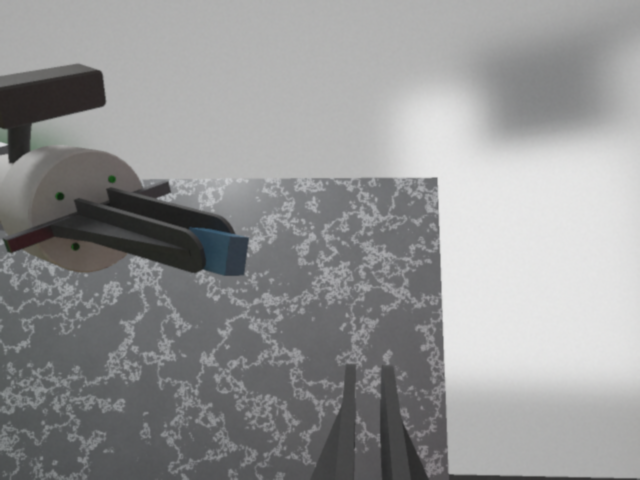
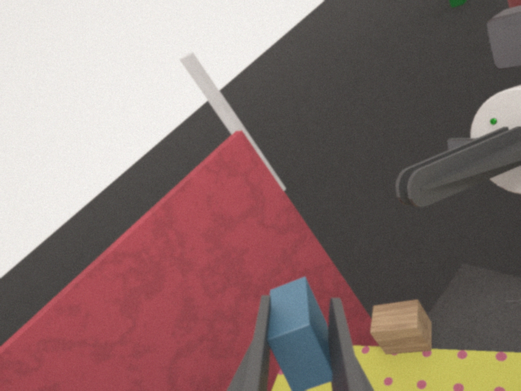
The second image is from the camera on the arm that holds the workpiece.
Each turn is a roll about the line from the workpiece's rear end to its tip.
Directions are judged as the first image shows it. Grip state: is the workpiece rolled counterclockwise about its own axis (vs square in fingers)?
No
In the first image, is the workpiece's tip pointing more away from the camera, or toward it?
Toward
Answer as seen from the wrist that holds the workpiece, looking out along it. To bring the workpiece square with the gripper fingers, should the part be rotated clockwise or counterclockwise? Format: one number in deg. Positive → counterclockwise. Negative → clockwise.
-24
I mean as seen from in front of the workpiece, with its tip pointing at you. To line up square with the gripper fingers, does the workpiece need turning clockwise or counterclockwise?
Counterclockwise
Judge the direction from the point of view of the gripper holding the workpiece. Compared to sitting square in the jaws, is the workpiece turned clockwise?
No
